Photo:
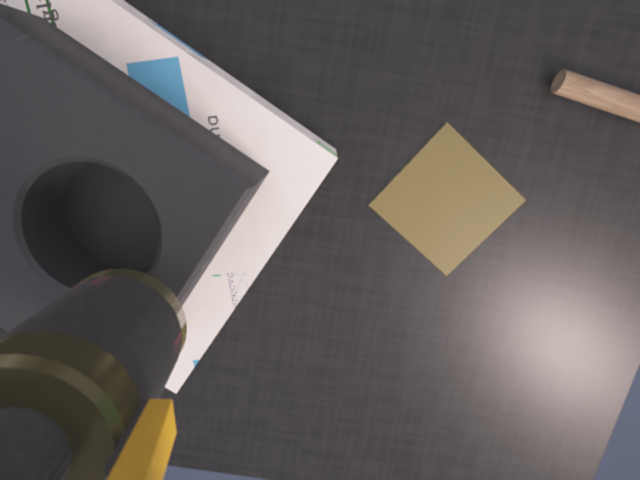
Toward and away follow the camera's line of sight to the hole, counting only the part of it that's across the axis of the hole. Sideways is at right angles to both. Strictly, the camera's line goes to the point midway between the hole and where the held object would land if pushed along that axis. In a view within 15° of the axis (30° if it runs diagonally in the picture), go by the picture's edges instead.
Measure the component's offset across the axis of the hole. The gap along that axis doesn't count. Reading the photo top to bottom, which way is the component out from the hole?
Toward the bottom

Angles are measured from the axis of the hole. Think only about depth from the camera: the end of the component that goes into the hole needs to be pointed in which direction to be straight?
Toward the camera
